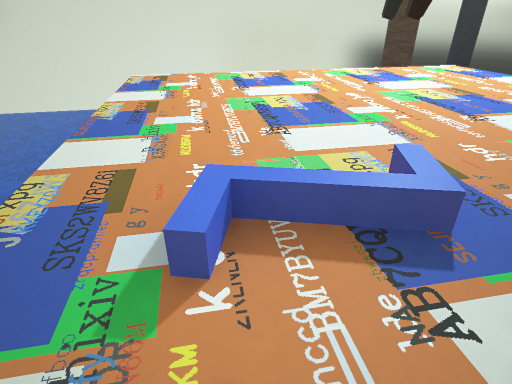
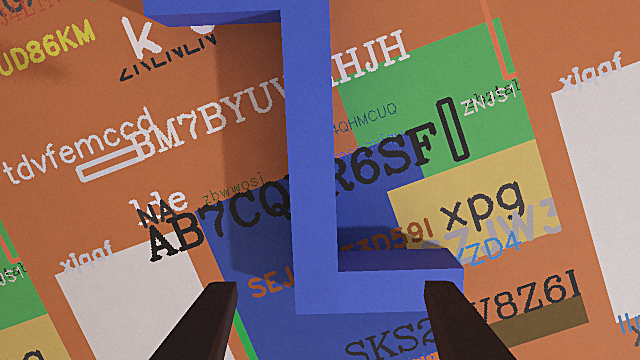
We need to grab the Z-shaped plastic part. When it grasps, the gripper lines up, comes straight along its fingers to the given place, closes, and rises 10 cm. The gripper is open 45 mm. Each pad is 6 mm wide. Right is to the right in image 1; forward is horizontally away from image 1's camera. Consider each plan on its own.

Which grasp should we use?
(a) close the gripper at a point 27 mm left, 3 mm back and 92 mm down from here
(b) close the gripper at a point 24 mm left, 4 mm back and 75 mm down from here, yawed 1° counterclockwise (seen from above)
(a)

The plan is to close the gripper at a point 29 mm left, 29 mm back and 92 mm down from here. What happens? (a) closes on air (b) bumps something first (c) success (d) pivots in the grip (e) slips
b

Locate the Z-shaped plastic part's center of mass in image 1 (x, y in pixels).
(322, 196)

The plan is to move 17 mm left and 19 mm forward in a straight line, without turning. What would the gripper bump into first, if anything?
Nothing

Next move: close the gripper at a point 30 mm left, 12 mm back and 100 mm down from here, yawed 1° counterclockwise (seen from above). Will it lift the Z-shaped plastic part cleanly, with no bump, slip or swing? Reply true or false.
true

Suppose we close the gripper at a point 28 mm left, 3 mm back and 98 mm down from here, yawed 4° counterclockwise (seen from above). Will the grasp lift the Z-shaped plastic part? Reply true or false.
true

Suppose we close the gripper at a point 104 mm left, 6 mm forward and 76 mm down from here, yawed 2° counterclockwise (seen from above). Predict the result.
The fingers miss it, and close on air.

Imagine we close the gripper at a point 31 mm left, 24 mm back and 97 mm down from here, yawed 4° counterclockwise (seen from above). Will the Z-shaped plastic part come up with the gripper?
No

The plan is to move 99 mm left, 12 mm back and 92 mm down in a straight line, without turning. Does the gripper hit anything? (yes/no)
yes

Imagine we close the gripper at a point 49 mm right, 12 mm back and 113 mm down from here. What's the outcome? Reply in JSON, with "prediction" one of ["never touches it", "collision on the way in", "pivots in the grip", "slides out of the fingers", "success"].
{"prediction": "collision on the way in"}
